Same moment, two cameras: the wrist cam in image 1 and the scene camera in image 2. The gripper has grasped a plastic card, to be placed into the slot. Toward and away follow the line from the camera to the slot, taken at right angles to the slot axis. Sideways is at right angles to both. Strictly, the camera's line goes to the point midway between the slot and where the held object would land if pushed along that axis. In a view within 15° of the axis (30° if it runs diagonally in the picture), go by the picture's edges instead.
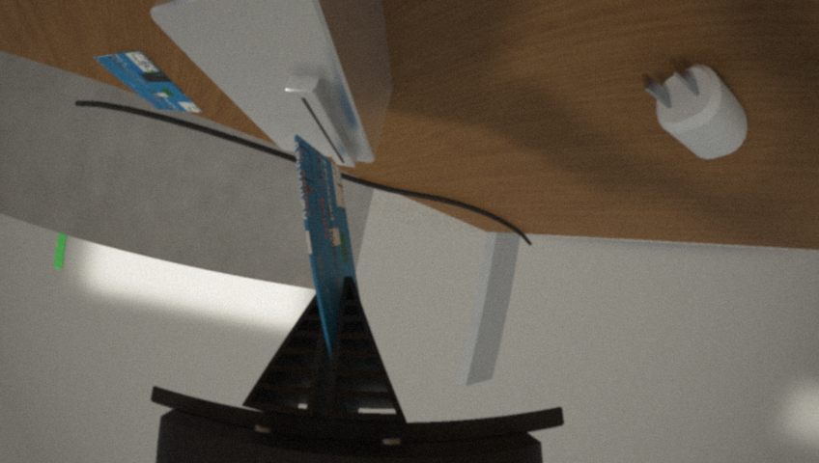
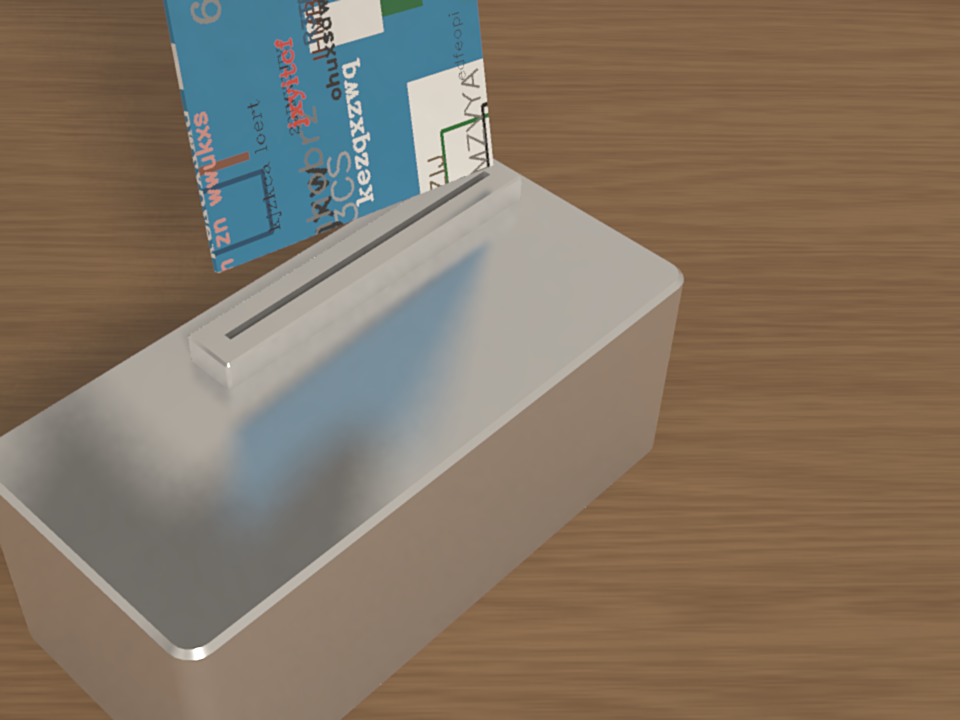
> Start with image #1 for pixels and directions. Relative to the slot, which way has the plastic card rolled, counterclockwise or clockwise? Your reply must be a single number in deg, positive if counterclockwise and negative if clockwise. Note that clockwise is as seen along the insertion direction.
-1
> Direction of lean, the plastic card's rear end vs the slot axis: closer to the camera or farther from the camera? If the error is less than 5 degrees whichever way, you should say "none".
none
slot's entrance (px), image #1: (327, 137)
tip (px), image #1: (322, 154)
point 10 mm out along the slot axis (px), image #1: (320, 163)
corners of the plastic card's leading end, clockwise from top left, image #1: (295, 136), (299, 135), (339, 167), (337, 167)
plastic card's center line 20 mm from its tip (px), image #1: (329, 212)
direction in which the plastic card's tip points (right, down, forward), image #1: [-0.15, -0.99, -0.03]
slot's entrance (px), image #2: (366, 249)
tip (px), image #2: (364, 215)
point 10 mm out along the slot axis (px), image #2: (364, 197)
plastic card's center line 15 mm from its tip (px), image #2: (351, 116)
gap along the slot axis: 6.8 mm
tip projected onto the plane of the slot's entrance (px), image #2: (365, 249)
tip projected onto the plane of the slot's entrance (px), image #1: (327, 137)
